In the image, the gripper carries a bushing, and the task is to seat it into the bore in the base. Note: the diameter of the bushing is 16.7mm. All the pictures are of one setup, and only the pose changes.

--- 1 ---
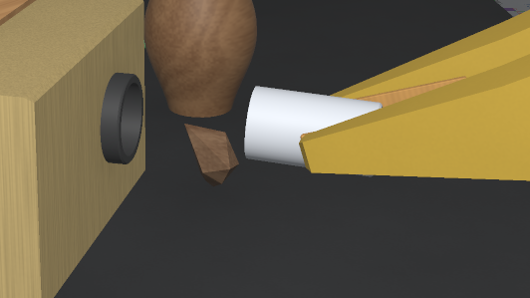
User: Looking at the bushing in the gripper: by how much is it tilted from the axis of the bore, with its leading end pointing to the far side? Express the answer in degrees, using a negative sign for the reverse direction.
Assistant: -1.4

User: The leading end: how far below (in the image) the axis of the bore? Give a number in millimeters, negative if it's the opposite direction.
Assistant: -1.7

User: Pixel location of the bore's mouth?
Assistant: (131, 119)

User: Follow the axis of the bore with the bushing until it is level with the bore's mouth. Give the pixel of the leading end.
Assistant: (130, 111)

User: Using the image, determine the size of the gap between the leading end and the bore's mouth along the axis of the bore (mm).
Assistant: 29.1 mm

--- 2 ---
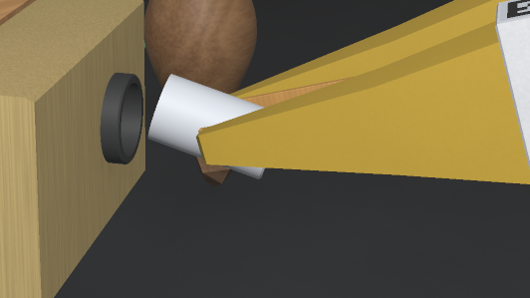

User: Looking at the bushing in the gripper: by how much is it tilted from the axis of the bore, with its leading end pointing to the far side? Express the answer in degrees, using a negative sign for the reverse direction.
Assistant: -8.8

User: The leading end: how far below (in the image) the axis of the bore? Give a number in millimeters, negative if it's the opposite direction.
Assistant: -3.6

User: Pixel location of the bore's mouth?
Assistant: (131, 119)

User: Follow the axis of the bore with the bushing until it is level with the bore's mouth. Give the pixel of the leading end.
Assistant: (142, 104)

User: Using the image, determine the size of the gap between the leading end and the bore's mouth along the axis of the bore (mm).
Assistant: 4.4 mm

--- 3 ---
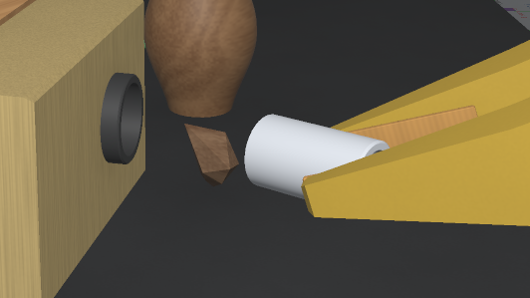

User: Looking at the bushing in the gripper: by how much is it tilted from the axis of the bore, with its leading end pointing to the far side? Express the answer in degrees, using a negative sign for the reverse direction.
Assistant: 24.8

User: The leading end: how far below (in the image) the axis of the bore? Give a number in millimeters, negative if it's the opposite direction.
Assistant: 4.3

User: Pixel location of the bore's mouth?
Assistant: (131, 119)

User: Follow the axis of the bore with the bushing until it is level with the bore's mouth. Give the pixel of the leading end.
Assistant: (129, 137)

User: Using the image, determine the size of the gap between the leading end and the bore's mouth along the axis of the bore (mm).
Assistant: 32.8 mm

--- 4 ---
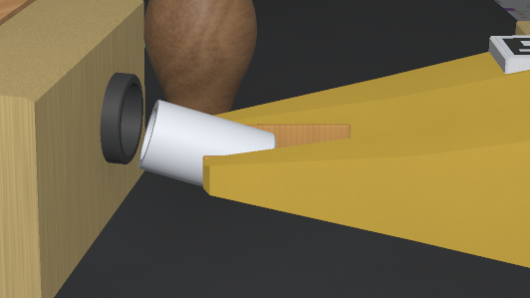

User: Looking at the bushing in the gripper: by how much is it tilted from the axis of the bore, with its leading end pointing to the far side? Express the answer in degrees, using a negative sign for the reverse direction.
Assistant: -20.4

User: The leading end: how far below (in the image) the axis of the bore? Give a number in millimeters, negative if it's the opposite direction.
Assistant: 3.1

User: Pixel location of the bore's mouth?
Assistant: (131, 119)

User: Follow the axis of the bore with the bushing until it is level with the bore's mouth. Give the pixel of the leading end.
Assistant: (128, 132)

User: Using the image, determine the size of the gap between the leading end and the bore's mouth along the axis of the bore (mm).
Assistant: 4.8 mm

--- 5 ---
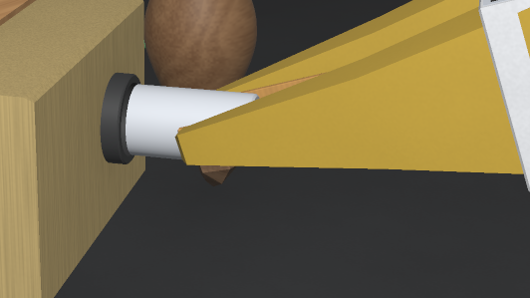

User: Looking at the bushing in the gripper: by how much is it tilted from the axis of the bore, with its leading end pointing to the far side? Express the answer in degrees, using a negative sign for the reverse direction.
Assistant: 0.0

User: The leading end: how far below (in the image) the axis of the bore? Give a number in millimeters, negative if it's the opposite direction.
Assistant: 0.0

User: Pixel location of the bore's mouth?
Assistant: (131, 119)

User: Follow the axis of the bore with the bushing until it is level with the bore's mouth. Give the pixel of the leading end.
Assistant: (131, 119)

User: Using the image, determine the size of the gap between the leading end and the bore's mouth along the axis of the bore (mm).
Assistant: 1.0 mm

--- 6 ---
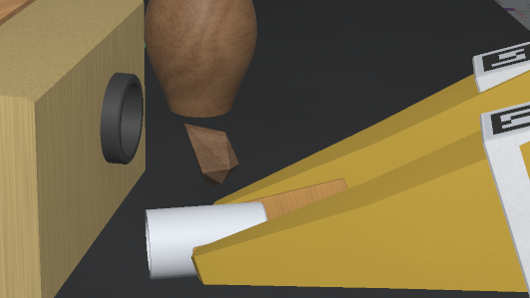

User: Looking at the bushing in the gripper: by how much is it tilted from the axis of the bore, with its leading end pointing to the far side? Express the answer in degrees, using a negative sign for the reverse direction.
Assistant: -17.8

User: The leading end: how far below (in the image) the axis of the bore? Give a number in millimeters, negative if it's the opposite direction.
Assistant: 29.2

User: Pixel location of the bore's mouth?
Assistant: (131, 119)

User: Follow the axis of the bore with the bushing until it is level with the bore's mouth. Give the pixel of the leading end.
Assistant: (134, 242)

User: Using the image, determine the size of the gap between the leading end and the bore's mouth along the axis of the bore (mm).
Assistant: 3.4 mm
